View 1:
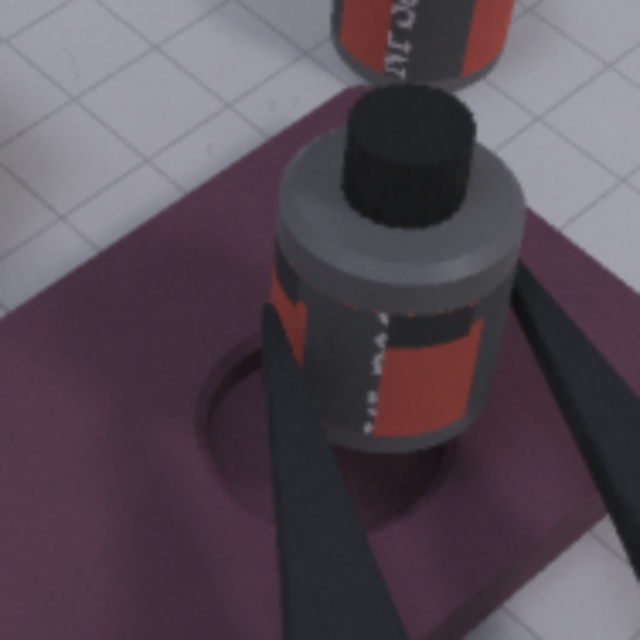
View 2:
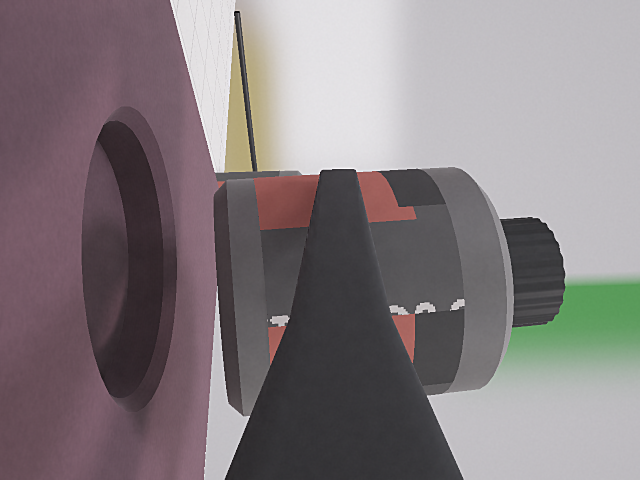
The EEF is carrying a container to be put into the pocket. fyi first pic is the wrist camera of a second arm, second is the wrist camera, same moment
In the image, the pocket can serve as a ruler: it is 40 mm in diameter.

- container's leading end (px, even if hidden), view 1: (377, 376)
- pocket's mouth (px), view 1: (326, 423)
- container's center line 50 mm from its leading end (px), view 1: (410, 133)
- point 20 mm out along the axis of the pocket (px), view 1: (336, 352)
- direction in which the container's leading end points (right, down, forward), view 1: [-0.01, 0.65, 0.76]
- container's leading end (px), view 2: (222, 297)
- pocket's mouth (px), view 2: (141, 257)
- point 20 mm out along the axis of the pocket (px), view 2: (276, 253)
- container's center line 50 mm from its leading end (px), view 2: (524, 271)
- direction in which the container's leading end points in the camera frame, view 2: [-0.99, 0.07, -0.14]
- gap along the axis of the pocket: 11 mm
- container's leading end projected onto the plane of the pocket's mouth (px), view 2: (150, 299)
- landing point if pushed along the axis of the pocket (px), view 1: (370, 415)
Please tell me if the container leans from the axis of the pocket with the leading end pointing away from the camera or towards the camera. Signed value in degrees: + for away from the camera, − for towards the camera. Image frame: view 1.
-7.7
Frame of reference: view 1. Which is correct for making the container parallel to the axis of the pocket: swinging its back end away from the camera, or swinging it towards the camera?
towards
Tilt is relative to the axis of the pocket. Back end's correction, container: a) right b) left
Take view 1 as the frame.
a
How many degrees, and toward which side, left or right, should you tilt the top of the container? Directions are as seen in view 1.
1.6 degrees, right
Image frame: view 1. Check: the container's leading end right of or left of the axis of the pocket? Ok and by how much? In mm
right, 7 mm
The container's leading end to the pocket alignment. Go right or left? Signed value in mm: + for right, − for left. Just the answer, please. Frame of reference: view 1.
-7
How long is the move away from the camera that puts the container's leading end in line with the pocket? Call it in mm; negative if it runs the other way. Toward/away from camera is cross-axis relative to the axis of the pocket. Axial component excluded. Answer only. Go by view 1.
-3
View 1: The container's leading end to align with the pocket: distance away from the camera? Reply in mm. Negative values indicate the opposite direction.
-3
